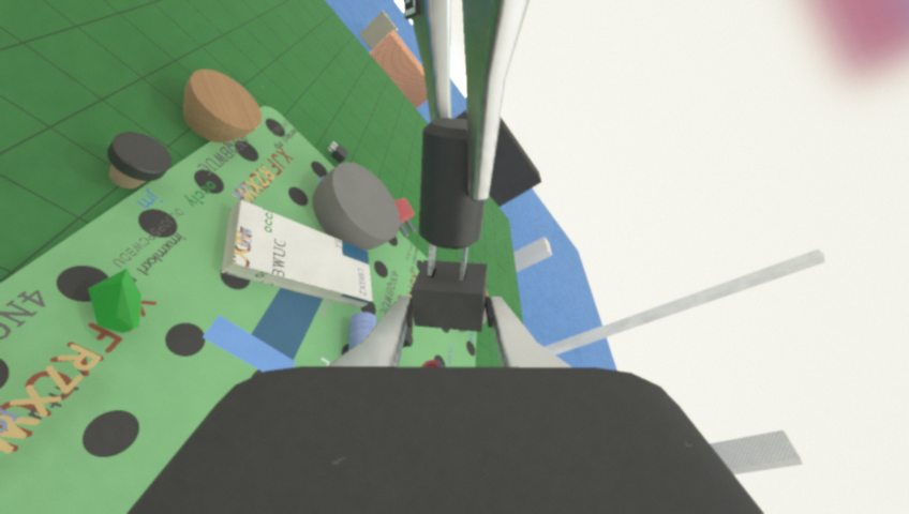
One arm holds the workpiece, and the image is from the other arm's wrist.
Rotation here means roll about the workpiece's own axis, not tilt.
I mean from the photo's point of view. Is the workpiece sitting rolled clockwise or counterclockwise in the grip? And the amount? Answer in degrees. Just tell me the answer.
Clockwise, 28°

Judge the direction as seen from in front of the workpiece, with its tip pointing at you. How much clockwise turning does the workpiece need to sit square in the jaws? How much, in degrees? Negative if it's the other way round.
28

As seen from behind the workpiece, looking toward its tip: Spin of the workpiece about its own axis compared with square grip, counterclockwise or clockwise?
Clockwise
